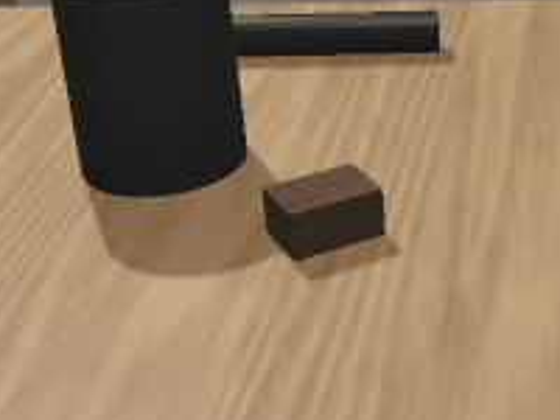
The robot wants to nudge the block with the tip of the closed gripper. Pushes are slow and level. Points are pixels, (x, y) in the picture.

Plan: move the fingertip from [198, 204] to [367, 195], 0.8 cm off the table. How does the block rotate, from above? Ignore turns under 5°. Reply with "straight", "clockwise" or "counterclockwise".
clockwise
